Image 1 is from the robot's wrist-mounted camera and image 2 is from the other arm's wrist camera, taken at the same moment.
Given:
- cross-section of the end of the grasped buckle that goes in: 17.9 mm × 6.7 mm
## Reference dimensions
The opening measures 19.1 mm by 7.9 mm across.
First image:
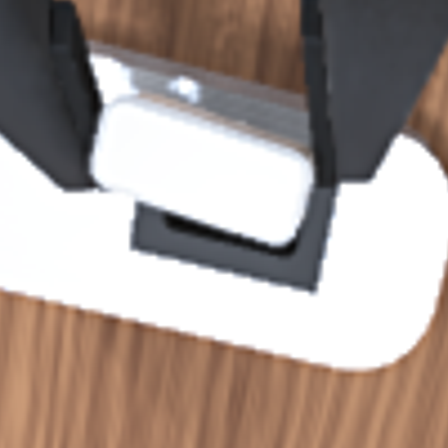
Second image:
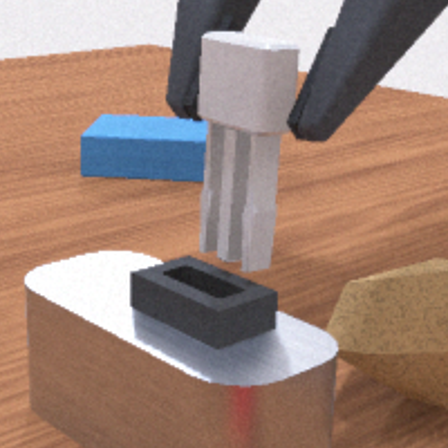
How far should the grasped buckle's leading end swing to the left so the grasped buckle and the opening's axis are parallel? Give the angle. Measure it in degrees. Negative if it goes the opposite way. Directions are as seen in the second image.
-2.1
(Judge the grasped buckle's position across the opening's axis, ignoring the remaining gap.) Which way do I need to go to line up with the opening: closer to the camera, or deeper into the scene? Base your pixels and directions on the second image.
Closer to the camera.
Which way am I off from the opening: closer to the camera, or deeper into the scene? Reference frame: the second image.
Deeper into the scene.
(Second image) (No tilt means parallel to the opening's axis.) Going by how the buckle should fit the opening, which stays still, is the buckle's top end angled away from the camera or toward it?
The top end is angled 1.6 degrees away from the camera.
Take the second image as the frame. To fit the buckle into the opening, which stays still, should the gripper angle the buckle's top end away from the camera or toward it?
Angle the top end 1.6 degrees toward the camera.
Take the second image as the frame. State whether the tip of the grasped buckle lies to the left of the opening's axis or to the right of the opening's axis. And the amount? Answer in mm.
6.5 mm right
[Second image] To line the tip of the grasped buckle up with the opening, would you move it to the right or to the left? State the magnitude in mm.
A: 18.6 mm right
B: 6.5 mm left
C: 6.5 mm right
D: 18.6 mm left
B
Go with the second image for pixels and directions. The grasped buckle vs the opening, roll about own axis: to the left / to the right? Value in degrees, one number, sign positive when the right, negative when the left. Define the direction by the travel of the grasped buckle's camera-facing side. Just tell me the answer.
-4.4
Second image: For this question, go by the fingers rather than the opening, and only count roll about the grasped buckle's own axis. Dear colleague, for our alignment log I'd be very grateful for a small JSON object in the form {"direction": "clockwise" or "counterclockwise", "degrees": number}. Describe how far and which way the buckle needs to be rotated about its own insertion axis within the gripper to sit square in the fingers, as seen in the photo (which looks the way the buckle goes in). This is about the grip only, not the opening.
{"direction": "counterclockwise", "degrees": 19.5}
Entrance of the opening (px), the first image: (233, 216)
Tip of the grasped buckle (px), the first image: (240, 149)
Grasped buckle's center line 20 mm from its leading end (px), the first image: (226, 157)
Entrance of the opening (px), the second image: (202, 281)
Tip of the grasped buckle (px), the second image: (233, 259)
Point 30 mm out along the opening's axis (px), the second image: (206, 140)
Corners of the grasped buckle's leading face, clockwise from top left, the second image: (198, 250), (222, 246), (270, 267), (246, 272)
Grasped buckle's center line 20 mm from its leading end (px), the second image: (240, 167)
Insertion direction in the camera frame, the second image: [-0.02, 0.94, 0.34]
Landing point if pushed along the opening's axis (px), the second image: (233, 271)
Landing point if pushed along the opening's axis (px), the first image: (242, 147)
